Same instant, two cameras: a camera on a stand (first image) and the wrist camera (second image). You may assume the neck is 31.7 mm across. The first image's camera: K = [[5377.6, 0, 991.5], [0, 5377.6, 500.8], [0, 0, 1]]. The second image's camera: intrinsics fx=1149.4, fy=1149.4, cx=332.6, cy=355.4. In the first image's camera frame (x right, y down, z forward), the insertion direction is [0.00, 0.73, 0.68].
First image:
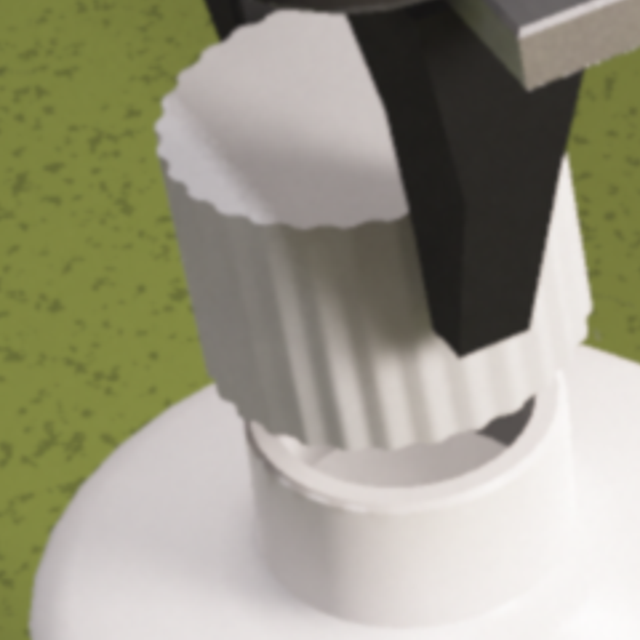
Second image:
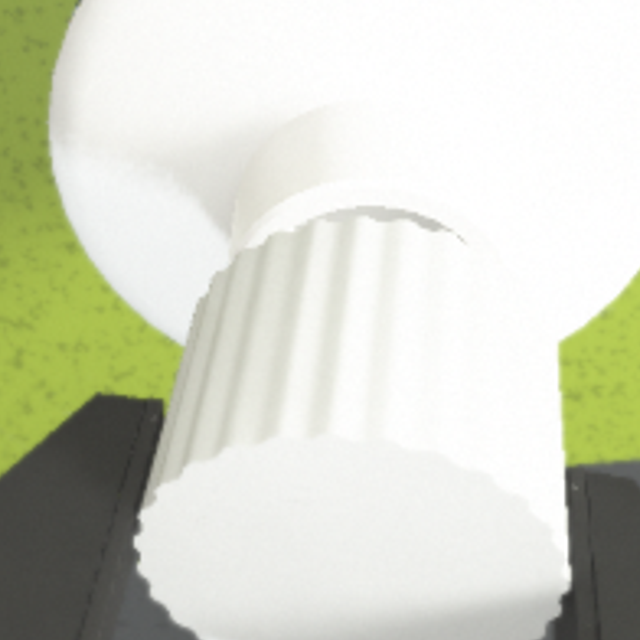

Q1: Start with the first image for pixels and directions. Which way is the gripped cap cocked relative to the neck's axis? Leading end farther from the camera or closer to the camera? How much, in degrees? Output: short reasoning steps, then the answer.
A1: If it were straight, the gripped cap would be seen about 49° from end-on
It's seen about 53° from end-on
Its back end leans 53 - 49 = 4° farther from the camera, so its leading end points closer to the camera
Answer: closer, 4°

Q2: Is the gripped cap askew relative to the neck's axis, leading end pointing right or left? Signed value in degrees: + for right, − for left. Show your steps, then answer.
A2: Leading end at (397, 327)
20 mm back along its center line: (365, 161)
If it were straight, that would be at (381, 166)
The difference has a component of 15.4 px left
At about 10.64 px/mm, that's 15.4 / 10.64 = 1.4 mm
Its back end leans asin(1.4 / 20) = 4° that way, so its leading end points right
Answer: 4

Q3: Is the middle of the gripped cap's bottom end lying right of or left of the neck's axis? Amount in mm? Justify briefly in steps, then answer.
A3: Leading end at (397, 327), neck at (404, 398)
Gap along the axis ≈ 9.3 mm
Pushed straight on, it lands at (405, 398)
Its miss has a component of 0.7 px right
Scale that way ≈ 10.24 px/mm
Offset = 0.7 / 10.24 = 0.1 mm
Answer: right, 0.1 mm

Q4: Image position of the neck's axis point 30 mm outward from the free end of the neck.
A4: (380, 161)

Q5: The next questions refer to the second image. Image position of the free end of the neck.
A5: (369, 303)

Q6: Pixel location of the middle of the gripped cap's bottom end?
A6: (371, 361)

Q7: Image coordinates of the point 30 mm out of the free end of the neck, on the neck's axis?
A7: (373, 520)

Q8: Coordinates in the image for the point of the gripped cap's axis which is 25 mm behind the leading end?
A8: (350, 563)

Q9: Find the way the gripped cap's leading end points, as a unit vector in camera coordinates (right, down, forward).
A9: [0.10, -0.70, 0.70]

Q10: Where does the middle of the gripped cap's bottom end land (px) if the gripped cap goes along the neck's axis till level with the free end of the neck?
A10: (370, 303)

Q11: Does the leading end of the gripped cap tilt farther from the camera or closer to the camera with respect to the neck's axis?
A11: closer
